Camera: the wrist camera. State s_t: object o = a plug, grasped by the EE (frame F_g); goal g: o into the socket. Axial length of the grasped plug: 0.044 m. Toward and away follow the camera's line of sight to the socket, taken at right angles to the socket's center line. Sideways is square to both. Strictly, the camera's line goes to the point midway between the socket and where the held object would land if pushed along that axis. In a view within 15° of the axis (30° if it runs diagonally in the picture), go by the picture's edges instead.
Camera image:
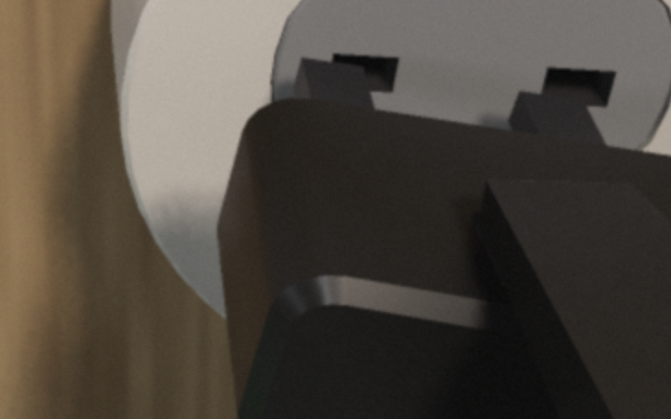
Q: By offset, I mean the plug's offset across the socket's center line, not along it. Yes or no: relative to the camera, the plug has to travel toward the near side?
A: No
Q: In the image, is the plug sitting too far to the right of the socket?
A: No
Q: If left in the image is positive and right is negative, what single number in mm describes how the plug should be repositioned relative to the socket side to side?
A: -3.6 mm
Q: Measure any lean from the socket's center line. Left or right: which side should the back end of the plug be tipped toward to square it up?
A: Right
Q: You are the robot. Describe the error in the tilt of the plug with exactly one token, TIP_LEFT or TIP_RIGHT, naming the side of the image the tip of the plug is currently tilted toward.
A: TIP_RIGHT
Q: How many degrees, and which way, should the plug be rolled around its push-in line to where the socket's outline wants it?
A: 5° counterclockwise.
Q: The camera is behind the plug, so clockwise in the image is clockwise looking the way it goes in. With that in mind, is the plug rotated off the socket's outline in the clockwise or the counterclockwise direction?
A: It's rotated off in the clockwise direction.
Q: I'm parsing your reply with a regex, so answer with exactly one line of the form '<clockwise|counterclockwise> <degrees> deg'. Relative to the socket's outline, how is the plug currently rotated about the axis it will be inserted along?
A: clockwise 5 deg
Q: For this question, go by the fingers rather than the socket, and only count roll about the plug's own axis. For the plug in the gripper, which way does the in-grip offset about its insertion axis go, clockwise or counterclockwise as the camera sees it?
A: clockwise
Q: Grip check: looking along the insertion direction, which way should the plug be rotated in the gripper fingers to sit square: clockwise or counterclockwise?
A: Counterclockwise
